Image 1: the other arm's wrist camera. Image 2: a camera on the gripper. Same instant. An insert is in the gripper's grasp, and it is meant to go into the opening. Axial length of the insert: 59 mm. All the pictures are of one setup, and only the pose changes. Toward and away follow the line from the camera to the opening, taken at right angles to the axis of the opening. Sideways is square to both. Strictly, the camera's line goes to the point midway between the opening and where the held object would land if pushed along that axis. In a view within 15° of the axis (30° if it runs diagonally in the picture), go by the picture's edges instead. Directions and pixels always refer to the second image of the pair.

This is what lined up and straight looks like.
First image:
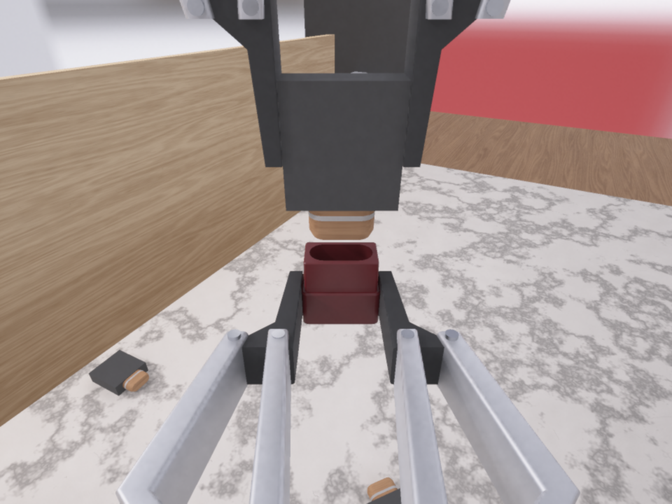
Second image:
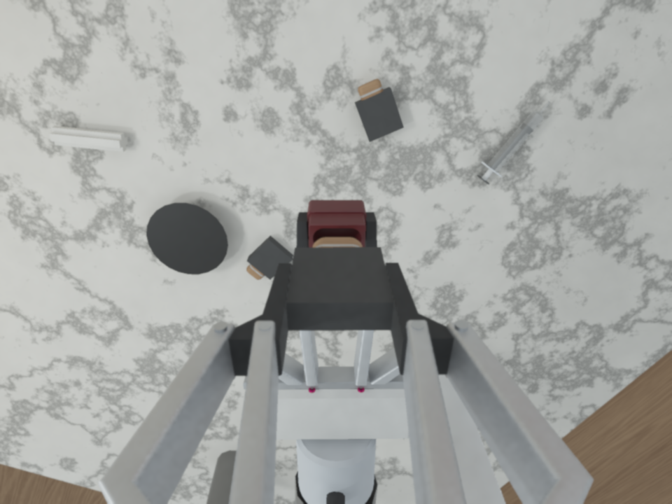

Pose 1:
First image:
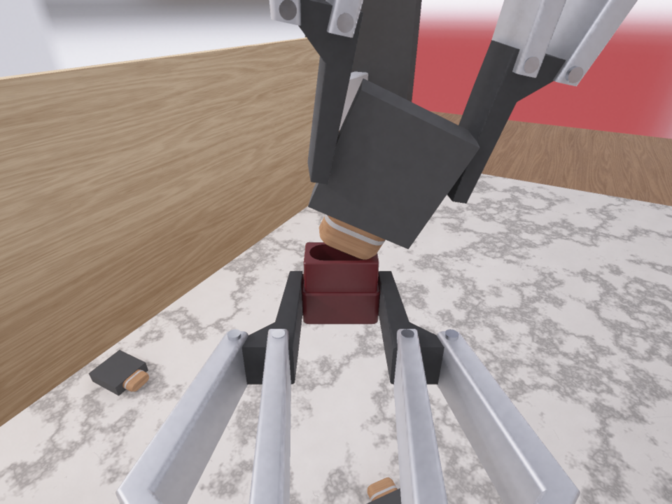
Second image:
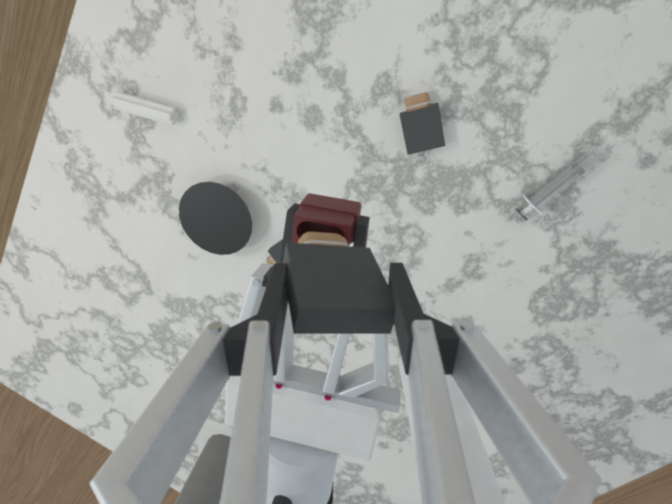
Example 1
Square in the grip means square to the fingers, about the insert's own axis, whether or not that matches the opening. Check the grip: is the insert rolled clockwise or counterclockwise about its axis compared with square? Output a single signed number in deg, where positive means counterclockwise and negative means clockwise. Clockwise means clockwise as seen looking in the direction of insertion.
-12

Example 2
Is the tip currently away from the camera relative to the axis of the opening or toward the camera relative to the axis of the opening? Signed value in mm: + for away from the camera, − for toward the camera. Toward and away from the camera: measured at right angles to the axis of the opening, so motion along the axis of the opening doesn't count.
0.9

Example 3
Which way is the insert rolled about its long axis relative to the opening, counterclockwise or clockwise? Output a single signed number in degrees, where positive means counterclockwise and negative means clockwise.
-5
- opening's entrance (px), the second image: (320, 234)

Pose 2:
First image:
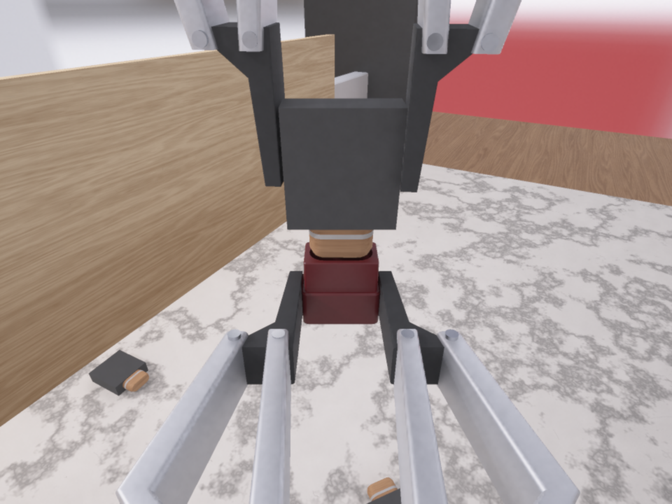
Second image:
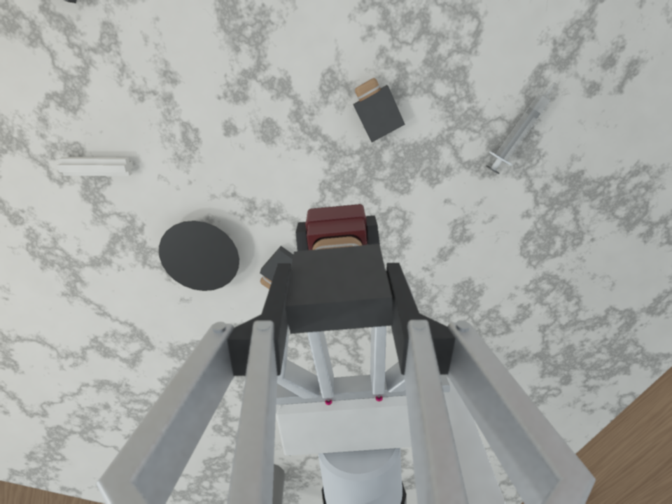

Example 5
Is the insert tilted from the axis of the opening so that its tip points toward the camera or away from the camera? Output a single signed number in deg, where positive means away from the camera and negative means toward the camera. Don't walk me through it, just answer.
0

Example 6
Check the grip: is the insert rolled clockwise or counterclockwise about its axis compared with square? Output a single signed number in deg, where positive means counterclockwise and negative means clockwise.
6

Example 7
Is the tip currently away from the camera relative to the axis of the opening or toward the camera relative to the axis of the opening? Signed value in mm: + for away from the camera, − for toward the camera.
0.1

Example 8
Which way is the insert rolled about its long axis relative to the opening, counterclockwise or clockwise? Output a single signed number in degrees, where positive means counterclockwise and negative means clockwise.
0
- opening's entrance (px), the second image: (337, 246)

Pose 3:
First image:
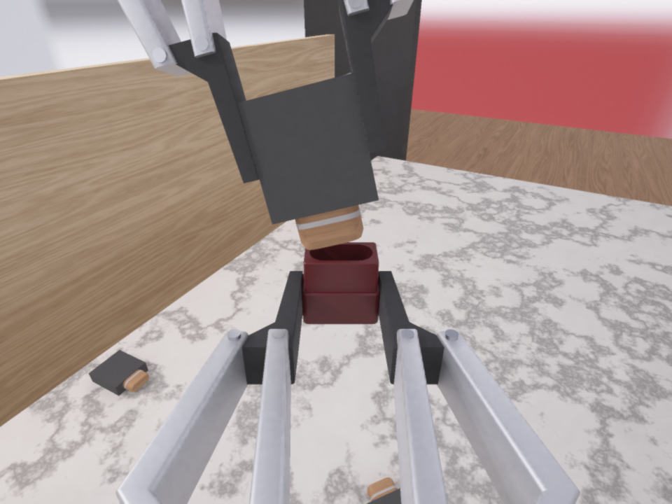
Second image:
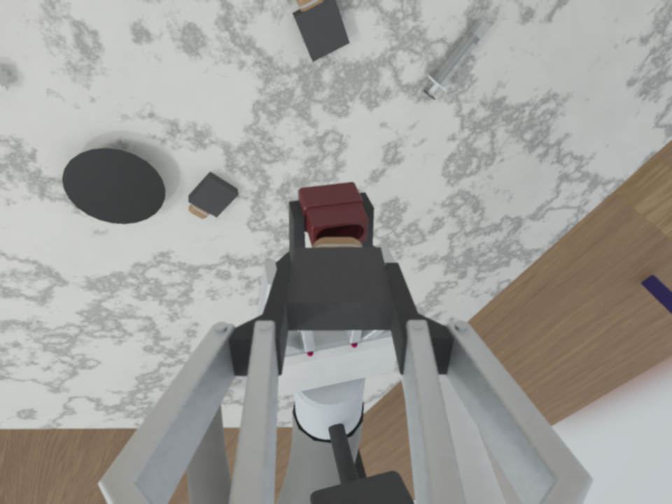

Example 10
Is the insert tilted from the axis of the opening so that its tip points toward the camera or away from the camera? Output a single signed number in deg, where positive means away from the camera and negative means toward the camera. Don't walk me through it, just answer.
20

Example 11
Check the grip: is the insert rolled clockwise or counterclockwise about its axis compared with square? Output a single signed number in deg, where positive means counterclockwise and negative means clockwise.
0

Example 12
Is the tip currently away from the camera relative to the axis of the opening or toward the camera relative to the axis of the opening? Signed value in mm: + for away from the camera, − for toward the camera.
1.1

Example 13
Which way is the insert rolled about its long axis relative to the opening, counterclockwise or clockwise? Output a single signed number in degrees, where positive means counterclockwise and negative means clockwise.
0
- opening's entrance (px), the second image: (340, 234)
